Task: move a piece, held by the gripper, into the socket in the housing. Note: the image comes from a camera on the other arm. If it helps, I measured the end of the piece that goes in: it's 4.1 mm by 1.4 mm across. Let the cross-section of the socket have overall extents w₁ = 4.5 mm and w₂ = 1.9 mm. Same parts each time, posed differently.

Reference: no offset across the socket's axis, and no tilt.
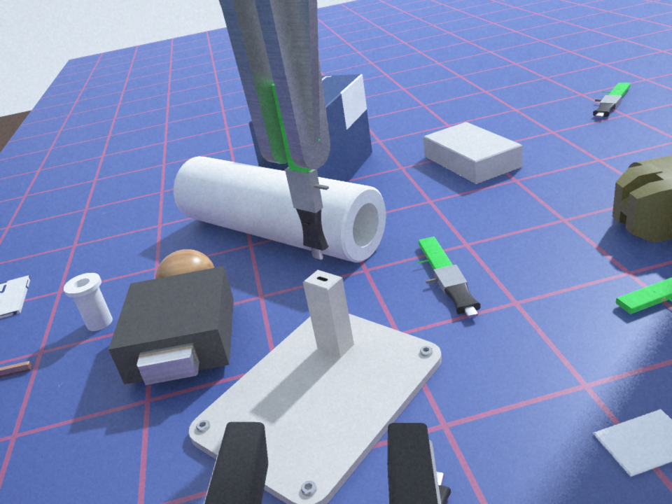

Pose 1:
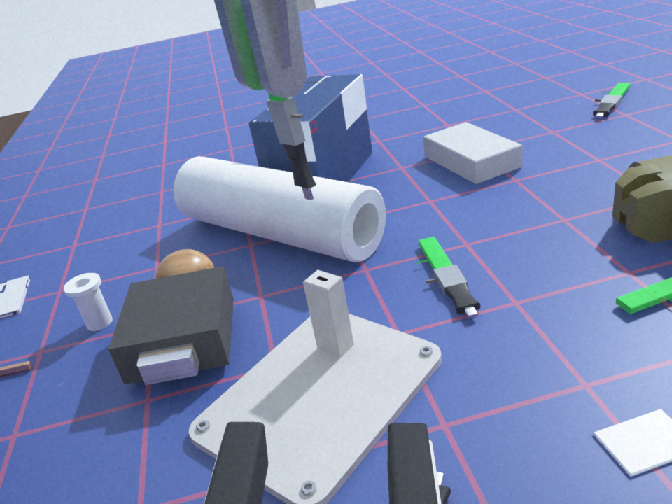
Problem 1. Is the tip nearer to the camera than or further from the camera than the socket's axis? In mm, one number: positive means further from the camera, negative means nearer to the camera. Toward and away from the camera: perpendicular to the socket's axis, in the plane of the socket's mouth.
1

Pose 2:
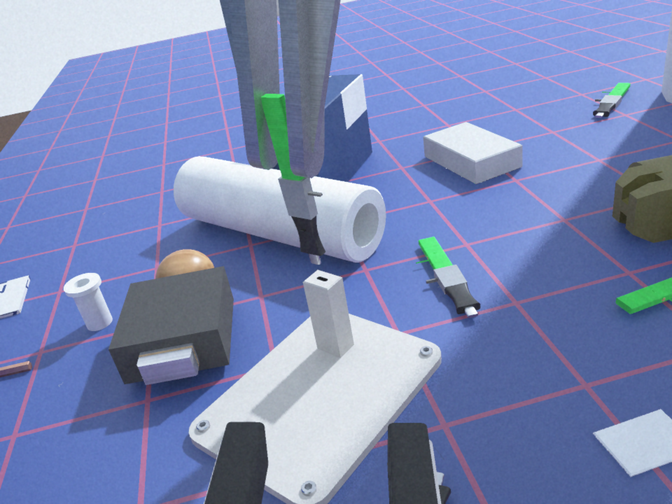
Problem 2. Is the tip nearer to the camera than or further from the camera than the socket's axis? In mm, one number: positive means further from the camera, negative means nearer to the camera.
1

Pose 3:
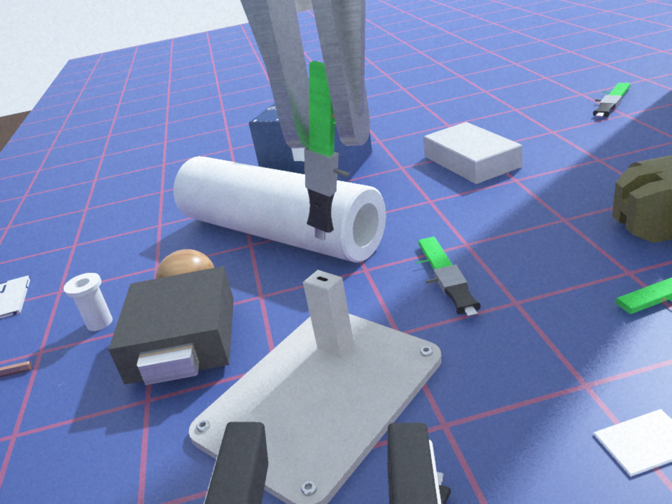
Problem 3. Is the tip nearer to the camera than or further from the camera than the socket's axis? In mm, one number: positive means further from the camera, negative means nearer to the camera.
2
